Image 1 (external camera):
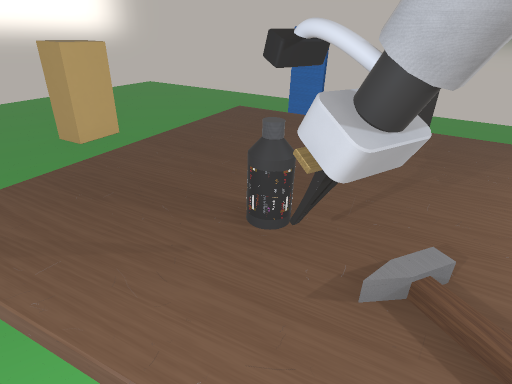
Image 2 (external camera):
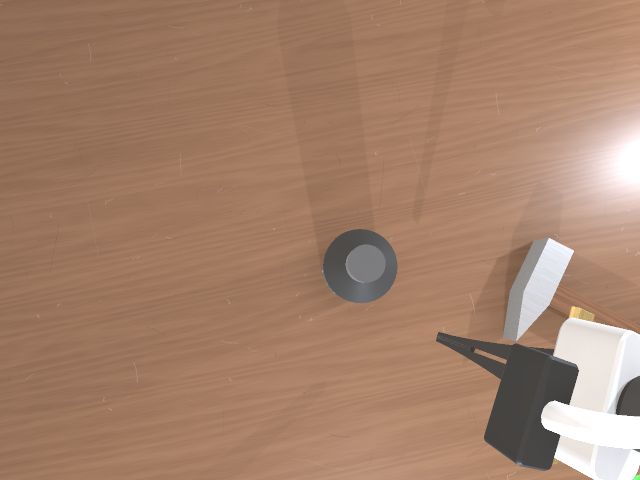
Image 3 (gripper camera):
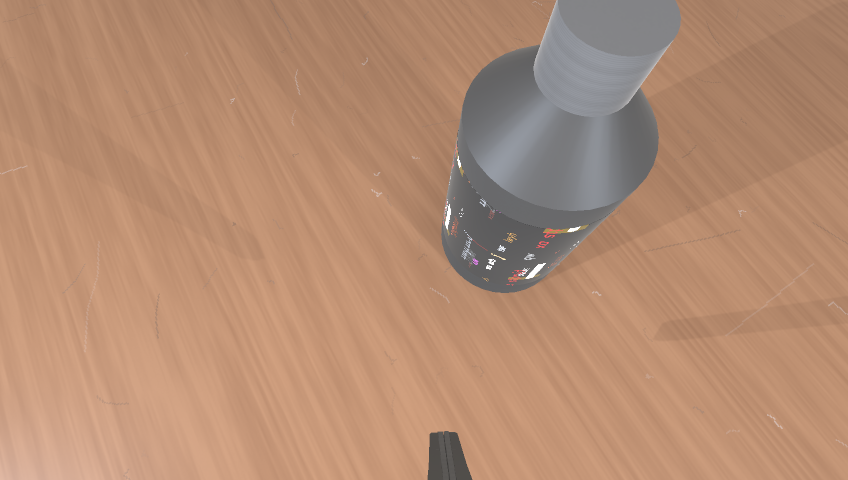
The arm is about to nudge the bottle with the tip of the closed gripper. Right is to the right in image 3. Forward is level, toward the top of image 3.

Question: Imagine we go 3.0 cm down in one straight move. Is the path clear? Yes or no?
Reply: Yes
